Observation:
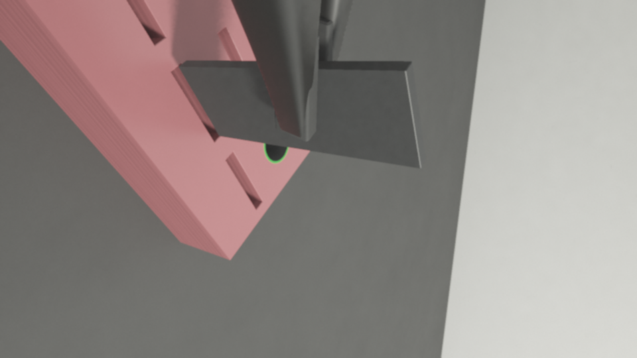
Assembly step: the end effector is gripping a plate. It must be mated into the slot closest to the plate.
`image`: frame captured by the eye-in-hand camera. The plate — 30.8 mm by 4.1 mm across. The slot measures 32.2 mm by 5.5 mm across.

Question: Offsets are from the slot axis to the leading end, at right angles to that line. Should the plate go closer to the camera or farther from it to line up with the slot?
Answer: Farther

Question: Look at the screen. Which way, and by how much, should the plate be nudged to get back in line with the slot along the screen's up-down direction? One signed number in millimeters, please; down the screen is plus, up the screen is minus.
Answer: +1.7 mm

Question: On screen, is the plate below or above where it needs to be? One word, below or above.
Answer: above

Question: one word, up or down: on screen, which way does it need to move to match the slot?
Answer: down
